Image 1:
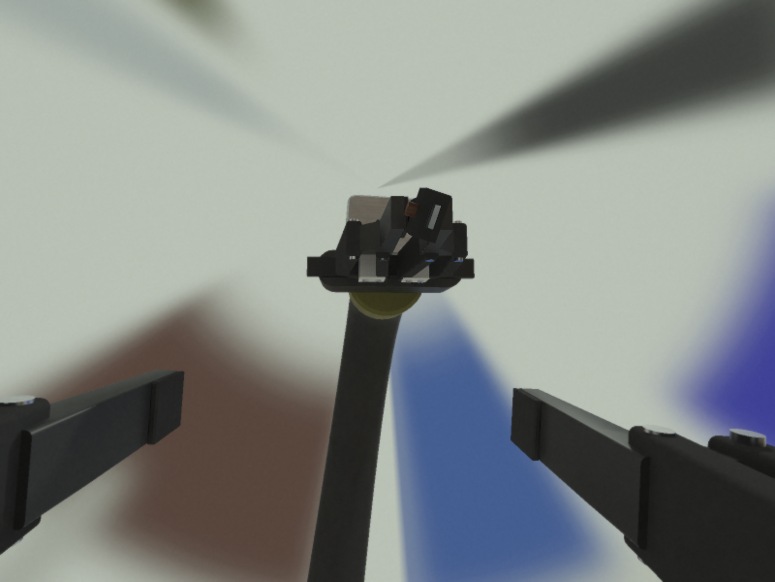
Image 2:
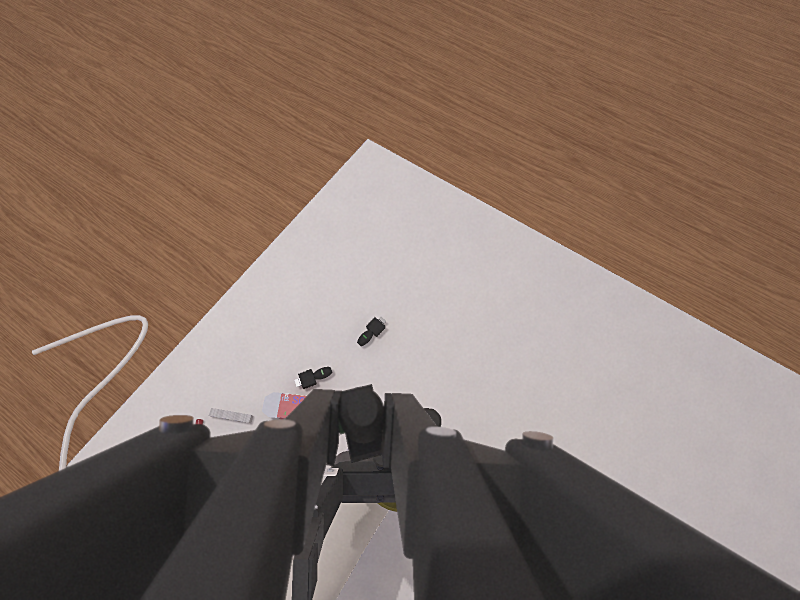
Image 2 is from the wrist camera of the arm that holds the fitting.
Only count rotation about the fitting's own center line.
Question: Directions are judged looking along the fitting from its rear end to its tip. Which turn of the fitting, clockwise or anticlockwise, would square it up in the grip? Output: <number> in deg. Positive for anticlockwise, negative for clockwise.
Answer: -16
